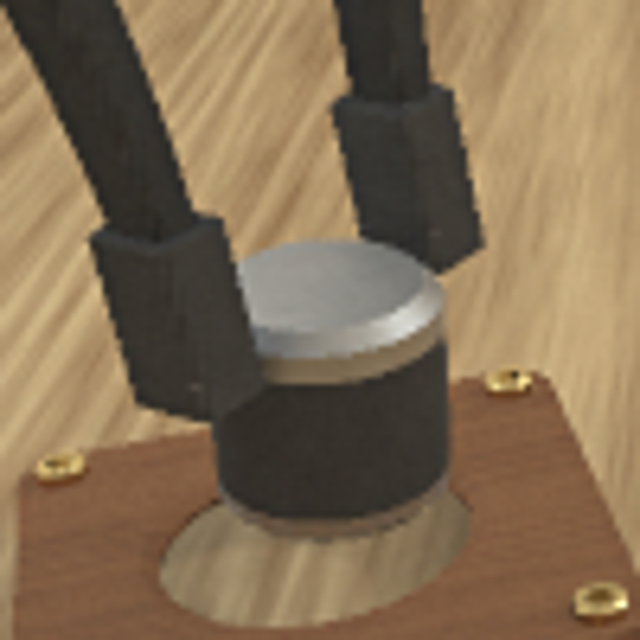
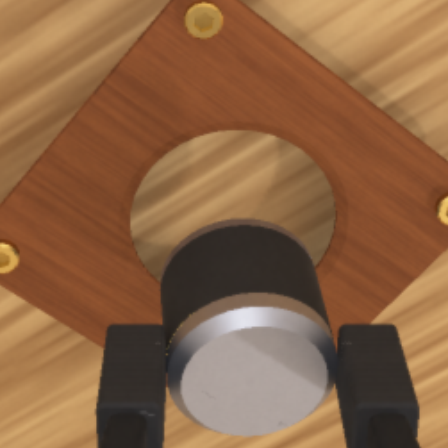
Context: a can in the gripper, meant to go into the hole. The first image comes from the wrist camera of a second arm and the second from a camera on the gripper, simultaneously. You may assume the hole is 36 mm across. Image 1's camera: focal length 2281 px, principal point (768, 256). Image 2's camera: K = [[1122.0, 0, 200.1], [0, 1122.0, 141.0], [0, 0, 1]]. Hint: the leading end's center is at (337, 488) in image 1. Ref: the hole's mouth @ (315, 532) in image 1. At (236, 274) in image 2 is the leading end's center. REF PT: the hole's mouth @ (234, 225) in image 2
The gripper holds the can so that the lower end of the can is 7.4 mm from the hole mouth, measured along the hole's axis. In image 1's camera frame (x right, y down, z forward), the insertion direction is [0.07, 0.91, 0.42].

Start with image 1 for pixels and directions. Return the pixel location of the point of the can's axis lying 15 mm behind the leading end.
(328, 373)

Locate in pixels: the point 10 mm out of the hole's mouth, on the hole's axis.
(302, 457)

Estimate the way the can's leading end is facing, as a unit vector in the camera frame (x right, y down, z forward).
[-0.02, 0.90, 0.44]

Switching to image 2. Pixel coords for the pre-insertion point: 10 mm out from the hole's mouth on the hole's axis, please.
(238, 256)

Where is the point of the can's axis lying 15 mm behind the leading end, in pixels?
(246, 333)

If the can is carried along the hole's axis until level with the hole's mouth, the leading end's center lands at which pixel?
(232, 251)

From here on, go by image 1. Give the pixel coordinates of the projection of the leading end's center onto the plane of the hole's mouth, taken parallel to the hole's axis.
(346, 544)

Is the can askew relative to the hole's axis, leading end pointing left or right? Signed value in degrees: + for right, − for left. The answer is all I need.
-4

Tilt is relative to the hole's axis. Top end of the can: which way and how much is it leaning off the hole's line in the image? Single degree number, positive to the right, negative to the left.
4°

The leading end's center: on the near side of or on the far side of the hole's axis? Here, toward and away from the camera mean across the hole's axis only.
Near side

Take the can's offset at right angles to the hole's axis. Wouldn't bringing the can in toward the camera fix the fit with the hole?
No

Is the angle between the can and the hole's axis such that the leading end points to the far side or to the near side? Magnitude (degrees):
3° to the far side

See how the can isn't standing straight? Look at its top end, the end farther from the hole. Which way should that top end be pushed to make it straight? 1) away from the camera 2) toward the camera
1
